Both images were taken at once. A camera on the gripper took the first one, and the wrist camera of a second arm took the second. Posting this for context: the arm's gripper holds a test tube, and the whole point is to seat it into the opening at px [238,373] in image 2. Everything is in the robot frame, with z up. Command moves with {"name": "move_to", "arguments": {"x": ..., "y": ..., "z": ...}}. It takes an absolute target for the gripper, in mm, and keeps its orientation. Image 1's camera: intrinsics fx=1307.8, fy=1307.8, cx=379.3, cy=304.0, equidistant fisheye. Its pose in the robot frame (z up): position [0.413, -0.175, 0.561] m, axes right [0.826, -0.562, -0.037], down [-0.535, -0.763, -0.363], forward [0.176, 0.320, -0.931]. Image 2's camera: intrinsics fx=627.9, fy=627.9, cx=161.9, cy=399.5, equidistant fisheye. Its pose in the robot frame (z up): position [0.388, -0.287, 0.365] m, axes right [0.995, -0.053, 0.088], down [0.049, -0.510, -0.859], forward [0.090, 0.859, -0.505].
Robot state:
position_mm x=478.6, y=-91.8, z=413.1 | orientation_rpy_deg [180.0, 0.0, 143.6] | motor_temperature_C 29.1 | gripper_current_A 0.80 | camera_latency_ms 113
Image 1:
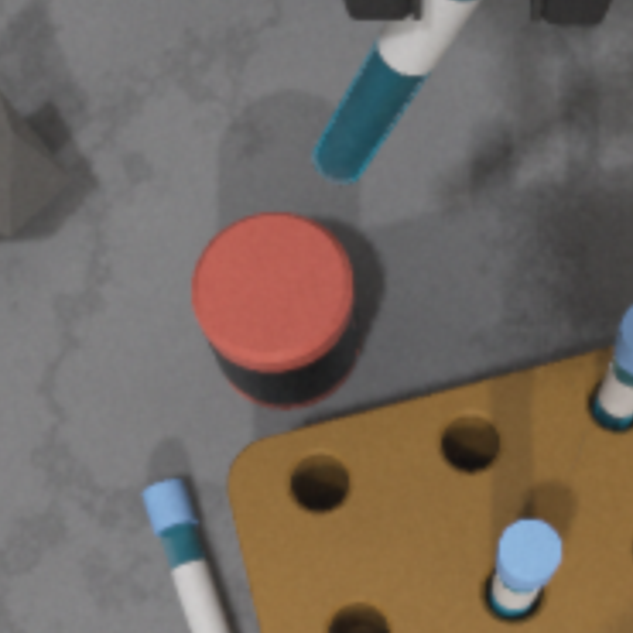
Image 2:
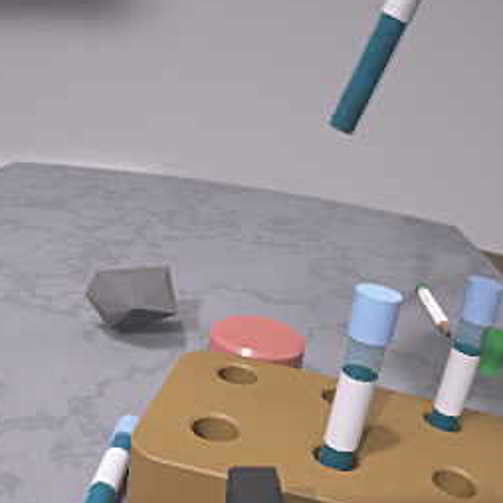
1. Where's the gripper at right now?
x=478.6, y=-91.8, z=413.1

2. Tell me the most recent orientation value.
[180.0, 0.0, 143.6]
